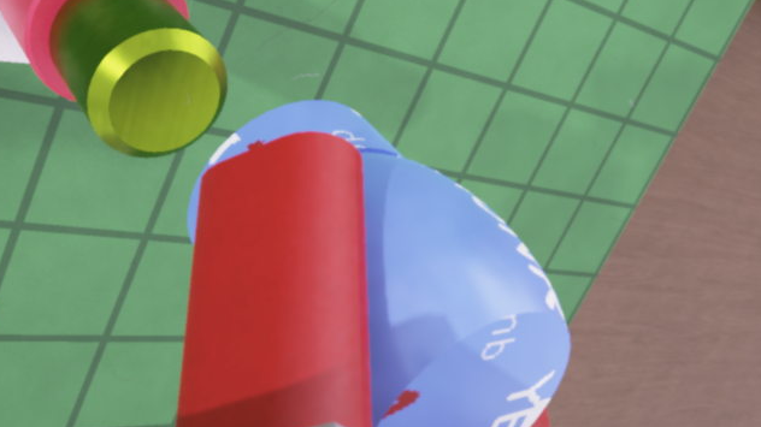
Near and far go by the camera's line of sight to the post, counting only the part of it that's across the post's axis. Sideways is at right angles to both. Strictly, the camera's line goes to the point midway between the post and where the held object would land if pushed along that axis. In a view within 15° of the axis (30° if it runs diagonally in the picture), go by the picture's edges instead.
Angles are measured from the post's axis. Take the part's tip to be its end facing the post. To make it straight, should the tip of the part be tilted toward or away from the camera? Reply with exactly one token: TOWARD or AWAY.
AWAY
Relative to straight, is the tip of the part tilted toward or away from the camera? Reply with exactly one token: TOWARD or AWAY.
TOWARD
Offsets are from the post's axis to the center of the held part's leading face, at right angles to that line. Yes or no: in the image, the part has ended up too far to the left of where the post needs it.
No
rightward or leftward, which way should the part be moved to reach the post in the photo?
leftward
